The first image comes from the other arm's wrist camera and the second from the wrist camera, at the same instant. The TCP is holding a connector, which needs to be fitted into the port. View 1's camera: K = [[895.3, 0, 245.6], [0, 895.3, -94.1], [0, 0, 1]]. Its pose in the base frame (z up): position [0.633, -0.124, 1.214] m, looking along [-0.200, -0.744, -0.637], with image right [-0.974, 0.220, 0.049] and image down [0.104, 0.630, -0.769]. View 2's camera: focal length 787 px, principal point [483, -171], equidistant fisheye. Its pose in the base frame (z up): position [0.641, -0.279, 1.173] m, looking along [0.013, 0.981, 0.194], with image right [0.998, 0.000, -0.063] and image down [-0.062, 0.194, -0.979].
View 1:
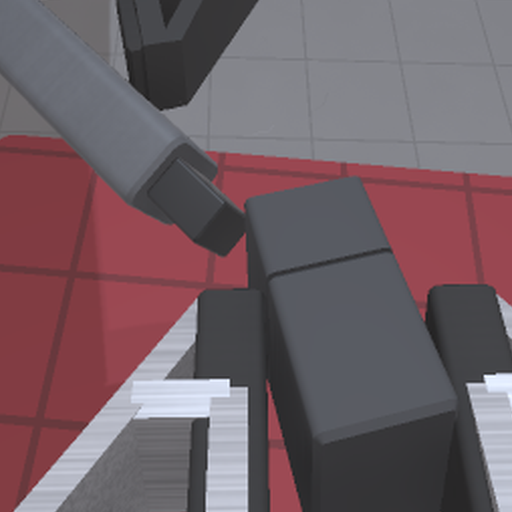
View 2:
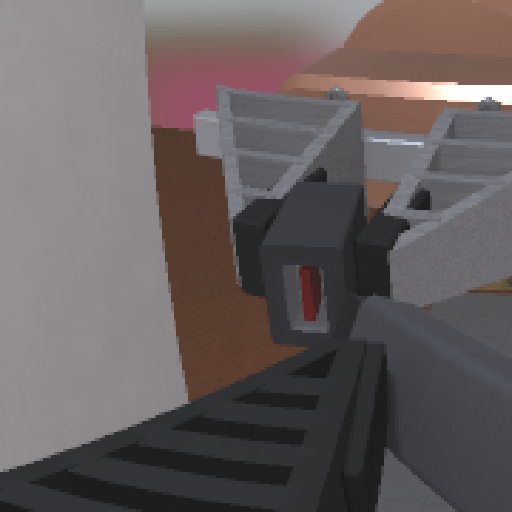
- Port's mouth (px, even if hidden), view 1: [303, 246]
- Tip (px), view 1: [225, 232]
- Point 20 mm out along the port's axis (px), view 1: [257, 114]
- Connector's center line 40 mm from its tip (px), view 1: [14, 27]
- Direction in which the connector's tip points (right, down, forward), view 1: [0.71, 0.49, -0.50]
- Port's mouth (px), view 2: [305, 299]
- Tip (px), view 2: [350, 332]
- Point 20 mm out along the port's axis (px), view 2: [275, 378]
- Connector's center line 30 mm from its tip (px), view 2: [463, 416]
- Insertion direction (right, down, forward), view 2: [-0.01, 0.03, 1.00]
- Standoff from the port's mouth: 5 mm
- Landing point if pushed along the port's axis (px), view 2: [356, 312]
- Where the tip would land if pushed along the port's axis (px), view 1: [236, 273]
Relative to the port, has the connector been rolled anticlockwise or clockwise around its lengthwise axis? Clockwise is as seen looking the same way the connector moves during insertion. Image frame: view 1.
Clockwise
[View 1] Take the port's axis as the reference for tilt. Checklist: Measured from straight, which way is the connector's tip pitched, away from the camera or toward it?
The tip is pitched 18° away from the camera.
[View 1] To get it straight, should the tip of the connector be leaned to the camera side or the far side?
Lean it 18° to the camera side.
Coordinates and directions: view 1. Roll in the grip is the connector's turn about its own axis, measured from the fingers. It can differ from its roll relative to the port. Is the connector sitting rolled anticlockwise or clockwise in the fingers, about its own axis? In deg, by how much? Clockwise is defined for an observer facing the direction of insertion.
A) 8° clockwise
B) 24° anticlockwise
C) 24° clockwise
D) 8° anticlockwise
C
